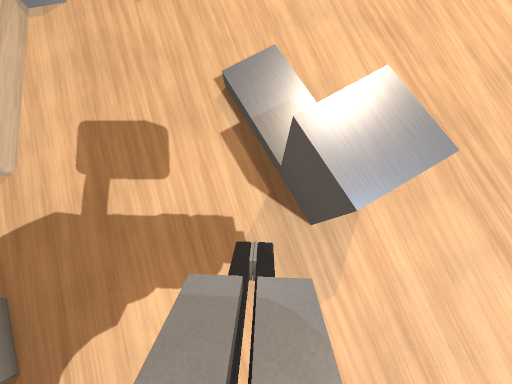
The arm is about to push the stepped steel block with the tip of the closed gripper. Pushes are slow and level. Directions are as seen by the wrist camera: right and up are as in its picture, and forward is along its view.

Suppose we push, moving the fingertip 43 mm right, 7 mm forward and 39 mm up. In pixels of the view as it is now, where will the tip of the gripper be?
[340, 168]

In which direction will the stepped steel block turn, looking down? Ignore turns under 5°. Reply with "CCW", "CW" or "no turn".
CCW
